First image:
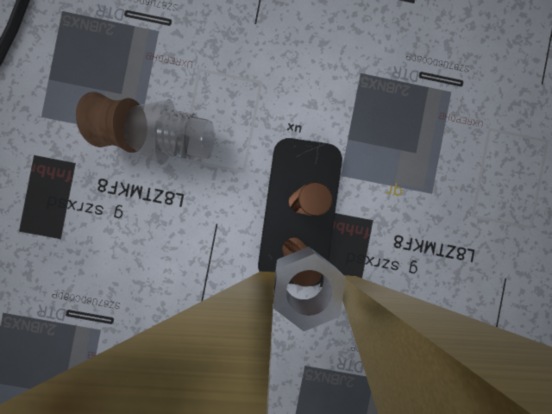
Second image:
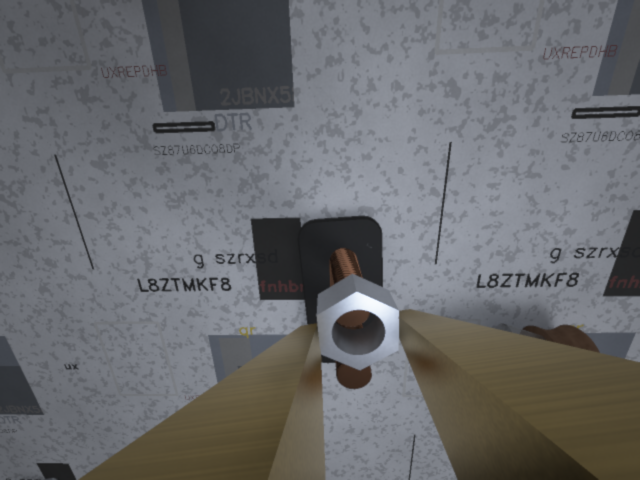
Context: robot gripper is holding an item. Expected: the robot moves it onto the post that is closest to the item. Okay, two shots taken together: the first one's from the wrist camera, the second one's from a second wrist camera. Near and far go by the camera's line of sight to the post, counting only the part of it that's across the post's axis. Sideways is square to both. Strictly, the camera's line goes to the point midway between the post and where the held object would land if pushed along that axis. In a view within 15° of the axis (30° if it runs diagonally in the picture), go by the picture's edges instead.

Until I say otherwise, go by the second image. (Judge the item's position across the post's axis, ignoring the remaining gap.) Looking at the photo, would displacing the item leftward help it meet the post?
Yes
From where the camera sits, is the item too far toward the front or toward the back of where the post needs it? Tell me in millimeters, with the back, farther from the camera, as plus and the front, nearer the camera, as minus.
-2 mm
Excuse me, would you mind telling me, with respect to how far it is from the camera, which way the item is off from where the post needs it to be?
Too near the camera
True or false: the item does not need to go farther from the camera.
False
